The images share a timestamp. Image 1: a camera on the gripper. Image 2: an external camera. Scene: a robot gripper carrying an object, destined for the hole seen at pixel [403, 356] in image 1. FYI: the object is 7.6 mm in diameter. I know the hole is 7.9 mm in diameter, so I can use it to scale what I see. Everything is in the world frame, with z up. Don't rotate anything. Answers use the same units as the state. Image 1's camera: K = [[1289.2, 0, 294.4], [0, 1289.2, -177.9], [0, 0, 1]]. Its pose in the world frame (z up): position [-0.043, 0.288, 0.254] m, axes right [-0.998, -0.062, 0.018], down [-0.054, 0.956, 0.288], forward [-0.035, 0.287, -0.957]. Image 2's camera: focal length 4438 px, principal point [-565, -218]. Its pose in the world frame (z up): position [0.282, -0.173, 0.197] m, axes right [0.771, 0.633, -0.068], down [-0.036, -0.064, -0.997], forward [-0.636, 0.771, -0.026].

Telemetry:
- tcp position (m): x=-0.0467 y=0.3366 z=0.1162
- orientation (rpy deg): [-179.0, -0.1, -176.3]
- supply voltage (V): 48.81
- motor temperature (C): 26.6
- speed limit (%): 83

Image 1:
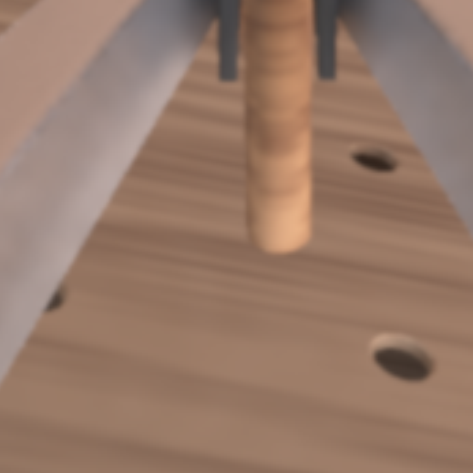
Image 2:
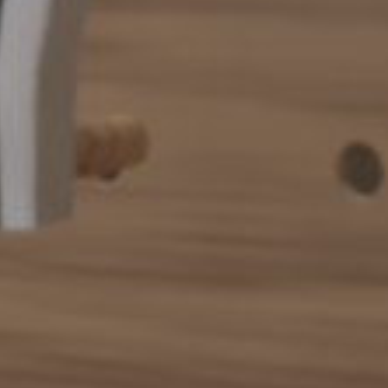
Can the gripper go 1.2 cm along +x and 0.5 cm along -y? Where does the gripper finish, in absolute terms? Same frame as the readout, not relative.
x=-0.0347 y=0.3316 z=0.1162
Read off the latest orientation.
[-179.0, -0.1, -176.3]
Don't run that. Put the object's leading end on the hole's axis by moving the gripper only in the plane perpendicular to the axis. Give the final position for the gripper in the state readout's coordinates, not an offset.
x=-0.0668 y=0.3400 z=0.1106
